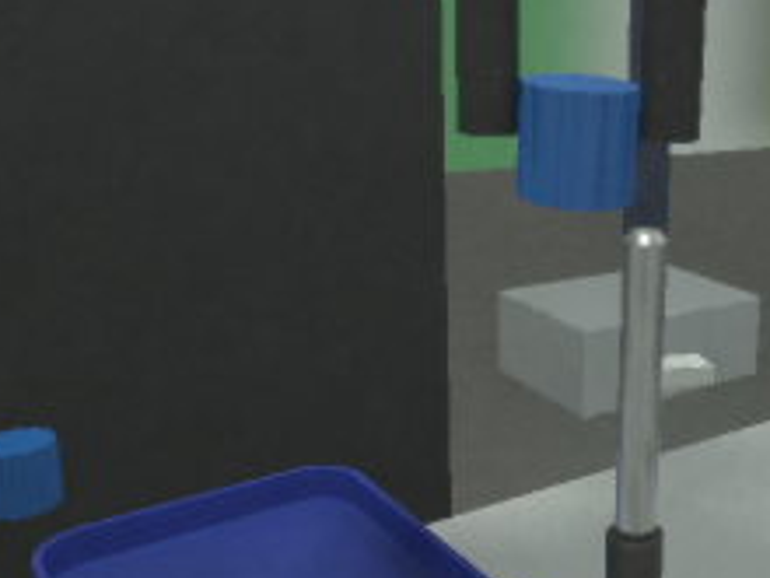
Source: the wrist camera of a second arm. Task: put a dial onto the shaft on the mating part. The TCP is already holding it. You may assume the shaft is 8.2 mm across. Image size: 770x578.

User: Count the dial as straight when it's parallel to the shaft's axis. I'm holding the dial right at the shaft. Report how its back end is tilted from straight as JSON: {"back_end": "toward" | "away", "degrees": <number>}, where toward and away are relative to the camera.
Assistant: {"back_end": "toward", "degrees": 4}
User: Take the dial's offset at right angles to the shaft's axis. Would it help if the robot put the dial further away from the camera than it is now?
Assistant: No
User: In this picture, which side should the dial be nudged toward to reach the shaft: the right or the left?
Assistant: It should be nudged toward the right.
